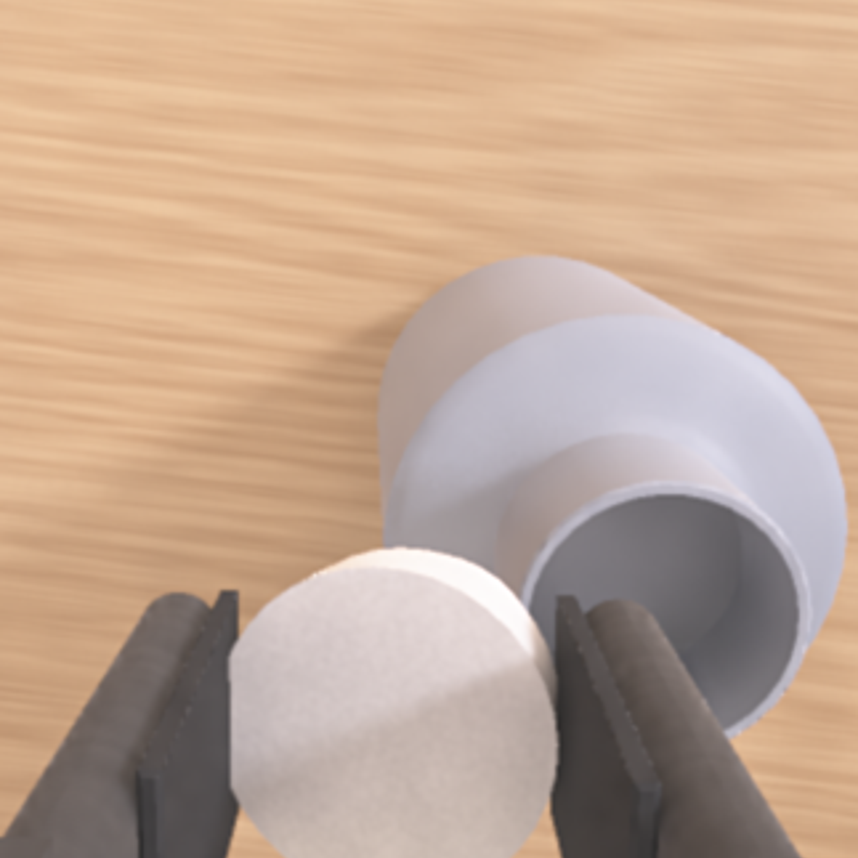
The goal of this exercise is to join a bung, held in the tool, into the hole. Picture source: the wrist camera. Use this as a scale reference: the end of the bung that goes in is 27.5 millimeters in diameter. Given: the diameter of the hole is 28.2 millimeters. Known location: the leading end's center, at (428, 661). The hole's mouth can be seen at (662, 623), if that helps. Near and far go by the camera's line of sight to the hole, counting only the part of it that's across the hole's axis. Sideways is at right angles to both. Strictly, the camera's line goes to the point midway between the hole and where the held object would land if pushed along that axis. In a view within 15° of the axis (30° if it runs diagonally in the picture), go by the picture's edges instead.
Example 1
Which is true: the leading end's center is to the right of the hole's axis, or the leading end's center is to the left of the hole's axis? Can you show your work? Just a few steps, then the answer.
Leading end at (428, 661), hole at (662, 623)
Gap along the axis ≈ 8.9 mm
Pushed straight in, it lands at (424, 629)
Its miss has a component of 225.2 px to the left
Scale that way ≈ 9.59 px/mm
Offset = 225.2 / 9.59 = 23.5 mm
Answer: left

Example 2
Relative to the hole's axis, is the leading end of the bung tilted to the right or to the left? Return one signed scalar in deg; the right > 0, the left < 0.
10

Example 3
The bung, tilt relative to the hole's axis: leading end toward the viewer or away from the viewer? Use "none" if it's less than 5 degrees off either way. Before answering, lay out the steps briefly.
Leading end at (428, 661)
20 mm back along its center line: (386, 727)
If it were straight, that would be at (439, 749)
The difference has a component of 34.6 px toward the viewer
At about 10.96 px/mm, that's 34.6 / 10.96 = 3.2 mm
Its tail end leans asin(3.2 / 20) = 9° that way, so its leading end points away from the viewer
Answer: away

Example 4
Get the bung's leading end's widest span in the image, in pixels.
223

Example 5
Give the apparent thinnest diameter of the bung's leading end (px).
207

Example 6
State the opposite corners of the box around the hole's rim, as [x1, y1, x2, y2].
[527, 494, 799, 746]

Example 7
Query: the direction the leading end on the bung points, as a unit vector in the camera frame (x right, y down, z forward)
[0.27, -0.15, 0.95]

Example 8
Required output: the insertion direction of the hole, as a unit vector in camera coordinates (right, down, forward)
[0.05, -0.24, 0.97]
